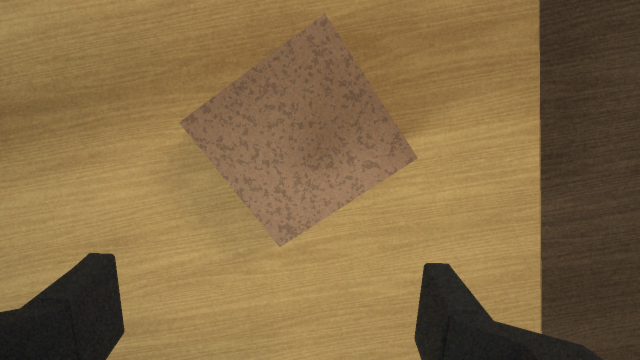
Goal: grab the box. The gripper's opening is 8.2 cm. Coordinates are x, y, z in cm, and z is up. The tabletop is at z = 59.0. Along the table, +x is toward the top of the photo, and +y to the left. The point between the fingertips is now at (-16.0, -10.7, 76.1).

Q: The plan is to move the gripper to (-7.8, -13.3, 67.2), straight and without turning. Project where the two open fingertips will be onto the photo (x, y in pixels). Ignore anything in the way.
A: (250, 5) and (442, 13)

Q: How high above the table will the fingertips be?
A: 8.2 cm

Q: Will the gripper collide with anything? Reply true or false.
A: false
